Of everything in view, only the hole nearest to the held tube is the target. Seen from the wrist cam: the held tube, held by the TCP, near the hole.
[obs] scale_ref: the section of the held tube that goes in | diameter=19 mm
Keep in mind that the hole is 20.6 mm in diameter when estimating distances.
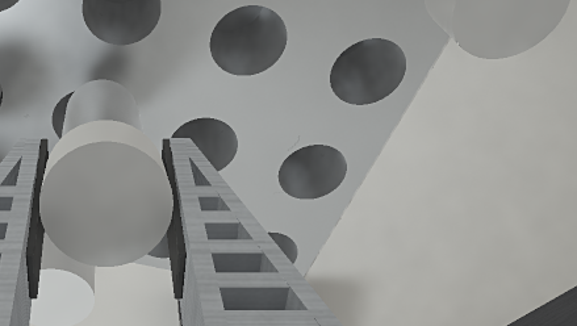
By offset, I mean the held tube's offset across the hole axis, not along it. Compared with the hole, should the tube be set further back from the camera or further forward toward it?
Further back
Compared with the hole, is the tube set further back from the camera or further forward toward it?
Further forward
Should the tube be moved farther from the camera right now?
Yes
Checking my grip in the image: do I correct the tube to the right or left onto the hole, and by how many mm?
Left, 3.9 mm
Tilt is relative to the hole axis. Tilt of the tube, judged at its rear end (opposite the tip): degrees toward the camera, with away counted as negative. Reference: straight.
18°
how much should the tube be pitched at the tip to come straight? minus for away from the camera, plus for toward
+18°
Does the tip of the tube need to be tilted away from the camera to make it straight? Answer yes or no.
no
